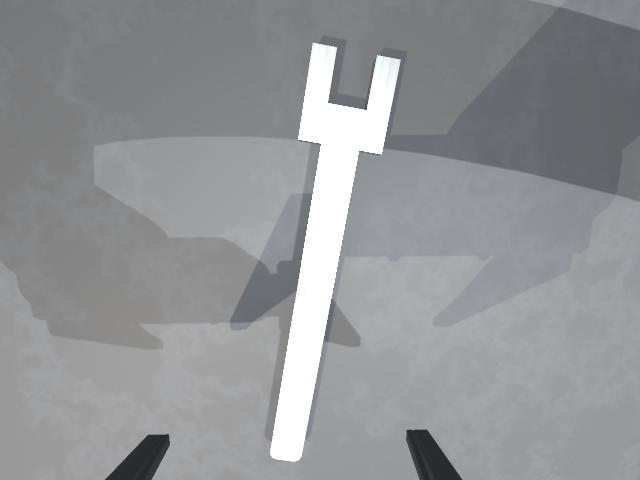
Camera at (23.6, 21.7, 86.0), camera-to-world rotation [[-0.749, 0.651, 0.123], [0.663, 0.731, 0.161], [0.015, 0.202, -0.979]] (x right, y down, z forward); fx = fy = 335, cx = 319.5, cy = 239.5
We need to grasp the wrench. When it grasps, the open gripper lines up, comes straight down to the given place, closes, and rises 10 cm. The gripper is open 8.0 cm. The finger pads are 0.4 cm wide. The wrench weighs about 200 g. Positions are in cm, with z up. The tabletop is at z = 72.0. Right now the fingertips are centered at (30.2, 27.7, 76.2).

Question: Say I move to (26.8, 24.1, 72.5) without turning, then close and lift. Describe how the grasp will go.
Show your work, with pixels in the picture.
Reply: Open fingertips: (201, 268) and (393, 265)
Their height above the table: 0.5 cm
Way in: clear.
The fingers overlap it by 0.3 cm from their tips.
Width at the pads: 1.5 cm
Once gripped, the pads press on it about 10° from head-on.
Weight: about 200 g
Center of mass: (319, 259), 0.3 cm horizontally from the middle of where it's gripped
The pads can hold that.
Answer: It's held firmly, and lifts cleanly.
